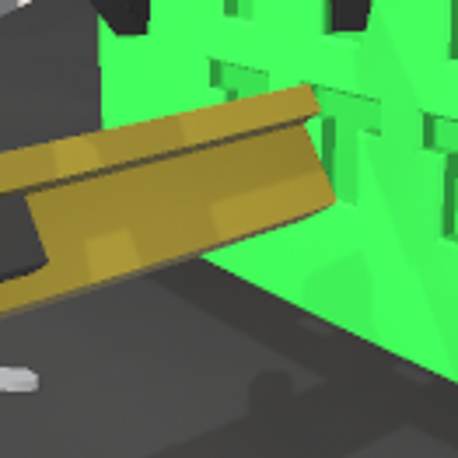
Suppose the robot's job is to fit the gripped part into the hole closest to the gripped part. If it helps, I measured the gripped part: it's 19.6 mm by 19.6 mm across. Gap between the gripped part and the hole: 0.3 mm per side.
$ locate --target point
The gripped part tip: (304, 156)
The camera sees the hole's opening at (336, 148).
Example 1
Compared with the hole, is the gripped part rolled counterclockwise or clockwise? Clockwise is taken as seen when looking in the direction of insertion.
counterclockwise
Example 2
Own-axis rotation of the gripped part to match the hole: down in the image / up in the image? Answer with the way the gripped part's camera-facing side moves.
down
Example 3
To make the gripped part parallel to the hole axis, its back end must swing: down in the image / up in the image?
up
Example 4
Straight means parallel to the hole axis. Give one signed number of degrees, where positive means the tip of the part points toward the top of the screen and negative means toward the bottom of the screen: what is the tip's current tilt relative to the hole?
2
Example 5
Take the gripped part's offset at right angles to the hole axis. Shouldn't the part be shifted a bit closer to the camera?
No
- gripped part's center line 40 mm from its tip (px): (103, 214)
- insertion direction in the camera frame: [0.76, -0.11, 0.64]
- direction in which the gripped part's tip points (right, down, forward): [0.75, -0.15, 0.65]
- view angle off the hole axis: 49°
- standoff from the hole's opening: 11 mm
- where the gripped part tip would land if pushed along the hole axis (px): (351, 145)
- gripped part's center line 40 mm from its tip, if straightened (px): (99, 203)
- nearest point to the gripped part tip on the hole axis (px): (289, 159)
